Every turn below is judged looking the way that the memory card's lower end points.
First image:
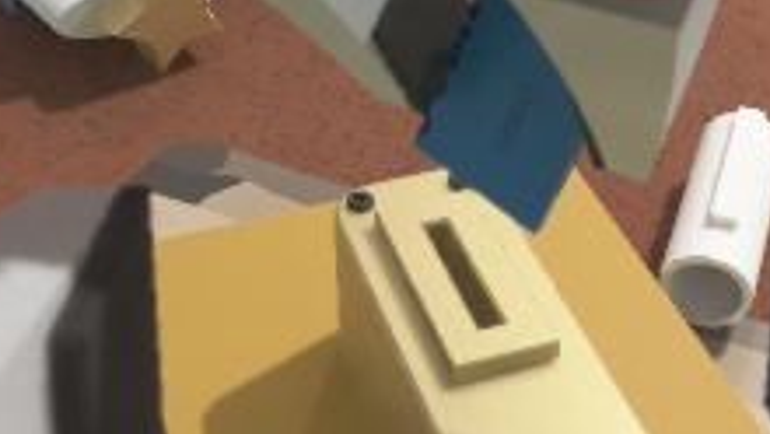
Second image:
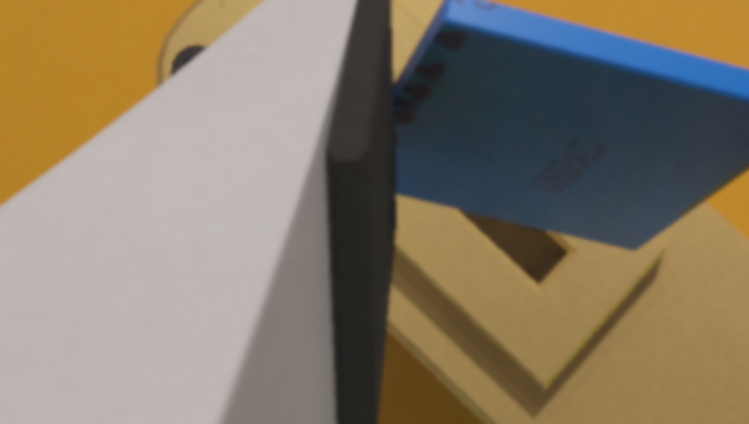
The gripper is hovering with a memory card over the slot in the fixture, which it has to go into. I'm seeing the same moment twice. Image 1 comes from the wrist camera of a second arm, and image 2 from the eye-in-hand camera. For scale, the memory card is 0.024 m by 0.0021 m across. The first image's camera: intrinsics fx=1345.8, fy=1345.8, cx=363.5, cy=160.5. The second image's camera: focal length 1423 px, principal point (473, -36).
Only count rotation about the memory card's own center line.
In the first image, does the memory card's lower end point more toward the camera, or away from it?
away

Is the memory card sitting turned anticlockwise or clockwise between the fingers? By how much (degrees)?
9° clockwise
